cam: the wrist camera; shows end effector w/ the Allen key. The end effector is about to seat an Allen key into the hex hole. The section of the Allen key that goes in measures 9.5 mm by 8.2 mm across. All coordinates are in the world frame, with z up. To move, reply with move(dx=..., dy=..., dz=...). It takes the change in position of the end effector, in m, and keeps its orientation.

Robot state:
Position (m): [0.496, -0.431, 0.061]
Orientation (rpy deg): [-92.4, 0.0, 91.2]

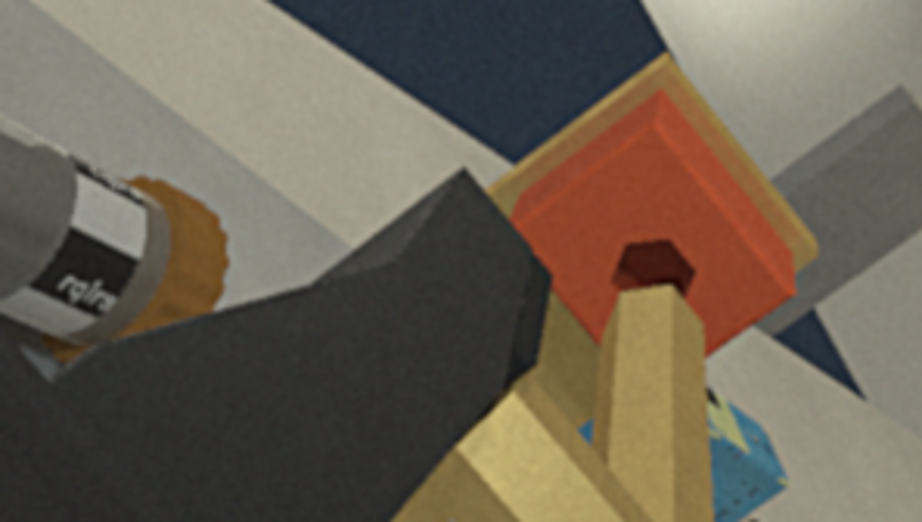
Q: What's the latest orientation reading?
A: [-92.4, 0.0, 91.2]
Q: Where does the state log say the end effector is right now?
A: [0.496, -0.431, 0.061]
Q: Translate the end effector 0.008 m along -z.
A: move(dx=0.000, dy=0.000, dz=-0.008)
